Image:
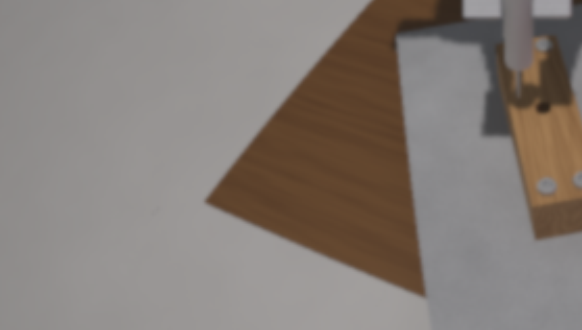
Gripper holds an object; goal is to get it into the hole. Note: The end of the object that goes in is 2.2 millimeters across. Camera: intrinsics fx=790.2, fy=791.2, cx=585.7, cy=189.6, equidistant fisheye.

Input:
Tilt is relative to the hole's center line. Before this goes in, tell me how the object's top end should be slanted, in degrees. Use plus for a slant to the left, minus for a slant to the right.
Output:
+2°

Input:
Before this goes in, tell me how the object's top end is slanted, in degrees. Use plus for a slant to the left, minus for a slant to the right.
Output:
-2°
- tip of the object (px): [520, 100]
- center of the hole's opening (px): [543, 107]
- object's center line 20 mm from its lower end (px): [518, 57]
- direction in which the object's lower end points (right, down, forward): [-0.05, 0.56, 0.83]
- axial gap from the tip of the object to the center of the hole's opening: 1 mm
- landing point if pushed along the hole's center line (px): [520, 103]
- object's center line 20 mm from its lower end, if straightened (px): [516, 54]
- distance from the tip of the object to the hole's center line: 8 mm
